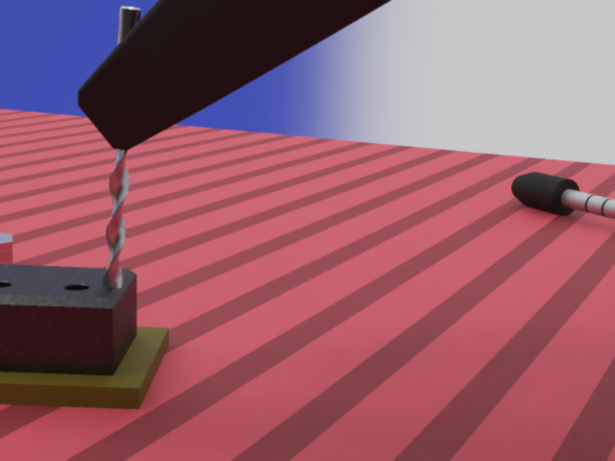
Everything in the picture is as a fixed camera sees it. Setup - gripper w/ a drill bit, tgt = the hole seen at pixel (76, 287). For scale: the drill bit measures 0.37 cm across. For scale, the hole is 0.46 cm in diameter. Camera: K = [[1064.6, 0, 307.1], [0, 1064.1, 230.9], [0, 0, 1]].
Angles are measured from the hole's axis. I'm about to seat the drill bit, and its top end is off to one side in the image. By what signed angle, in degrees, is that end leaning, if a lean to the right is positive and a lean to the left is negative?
4°
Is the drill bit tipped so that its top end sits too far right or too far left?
right
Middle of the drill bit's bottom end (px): [112, 286]
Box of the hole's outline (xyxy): [64, 283, 89, 290]
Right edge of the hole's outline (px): [89, 286]
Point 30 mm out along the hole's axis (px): [74, 124]
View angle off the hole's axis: 75°
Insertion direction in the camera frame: [-0.03, 0.98, 0.21]
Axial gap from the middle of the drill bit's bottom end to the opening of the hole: 0.3 mm
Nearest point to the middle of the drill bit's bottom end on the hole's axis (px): [76, 285]
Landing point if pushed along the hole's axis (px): [112, 287]
